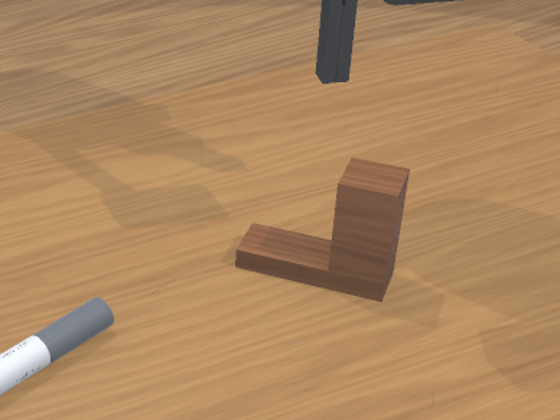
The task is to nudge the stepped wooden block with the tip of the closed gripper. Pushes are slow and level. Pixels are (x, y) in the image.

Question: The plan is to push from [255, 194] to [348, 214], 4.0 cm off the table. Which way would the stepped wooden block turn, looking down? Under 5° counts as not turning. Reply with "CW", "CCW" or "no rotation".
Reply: no rotation

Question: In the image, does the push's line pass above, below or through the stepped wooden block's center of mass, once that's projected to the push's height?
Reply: Through it

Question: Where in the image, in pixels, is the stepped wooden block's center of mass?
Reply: [347, 236]

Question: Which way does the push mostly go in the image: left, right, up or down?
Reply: right
